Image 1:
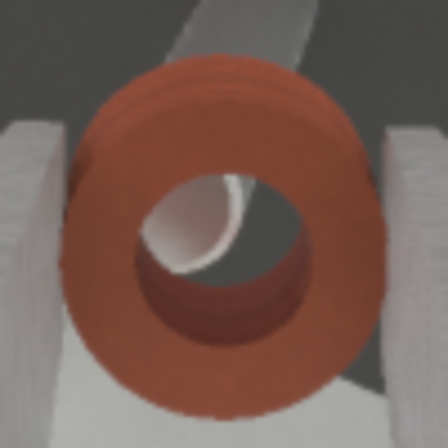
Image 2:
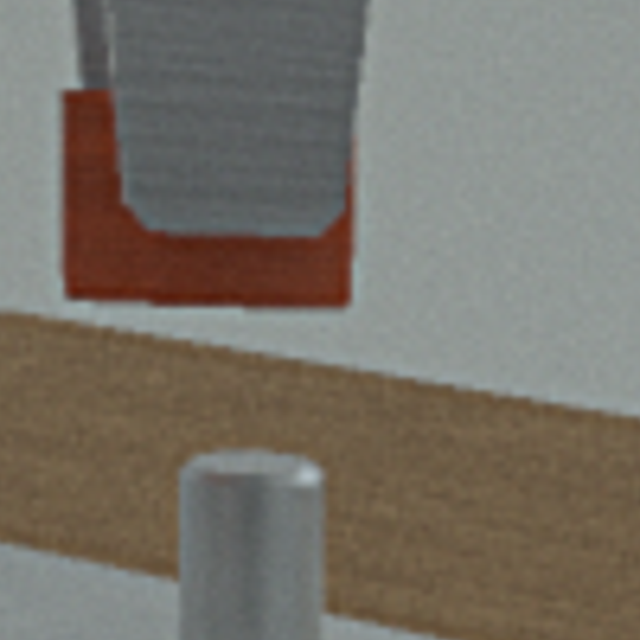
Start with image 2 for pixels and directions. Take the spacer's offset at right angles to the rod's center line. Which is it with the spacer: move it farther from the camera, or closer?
Move it closer to the camera, 3.2 mm.

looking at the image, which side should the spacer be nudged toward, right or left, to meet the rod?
right

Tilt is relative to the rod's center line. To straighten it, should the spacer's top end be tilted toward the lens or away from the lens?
Toward the lens, 7 degrees.

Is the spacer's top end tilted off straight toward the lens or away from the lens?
Away from the lens, 7 degrees.

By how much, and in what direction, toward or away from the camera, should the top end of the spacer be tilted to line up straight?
7° toward the camera
